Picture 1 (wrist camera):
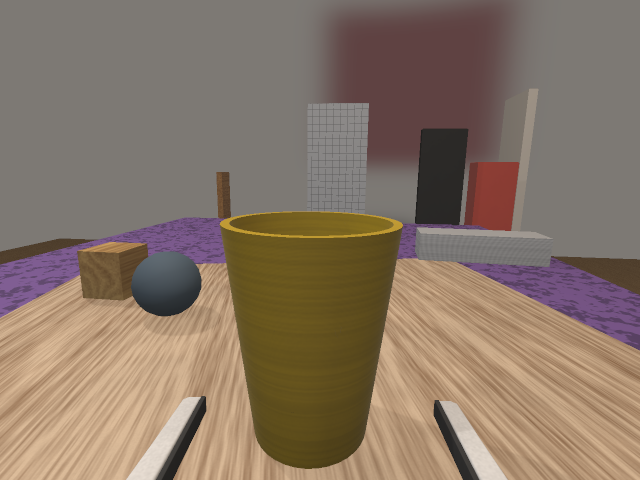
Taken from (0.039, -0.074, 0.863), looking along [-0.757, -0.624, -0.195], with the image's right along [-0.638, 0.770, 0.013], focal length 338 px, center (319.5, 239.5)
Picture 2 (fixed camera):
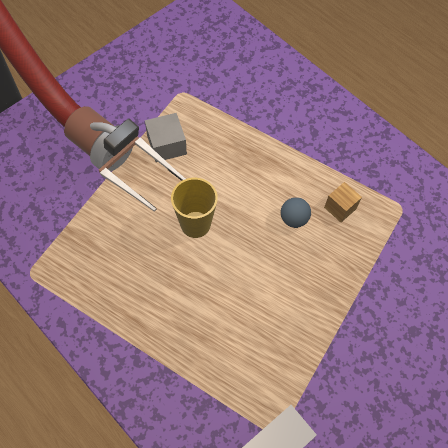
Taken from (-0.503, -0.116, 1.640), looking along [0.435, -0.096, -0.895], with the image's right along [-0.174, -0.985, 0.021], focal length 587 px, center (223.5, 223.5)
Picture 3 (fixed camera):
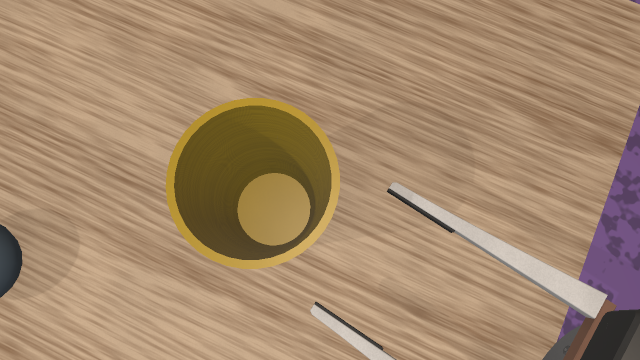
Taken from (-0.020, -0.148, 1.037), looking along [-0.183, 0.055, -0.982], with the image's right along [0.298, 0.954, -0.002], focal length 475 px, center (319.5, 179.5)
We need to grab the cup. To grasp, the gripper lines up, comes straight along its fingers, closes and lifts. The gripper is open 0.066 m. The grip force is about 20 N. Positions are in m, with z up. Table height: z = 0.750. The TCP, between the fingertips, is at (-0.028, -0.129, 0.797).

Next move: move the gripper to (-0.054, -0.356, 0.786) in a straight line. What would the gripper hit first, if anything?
The plastic block
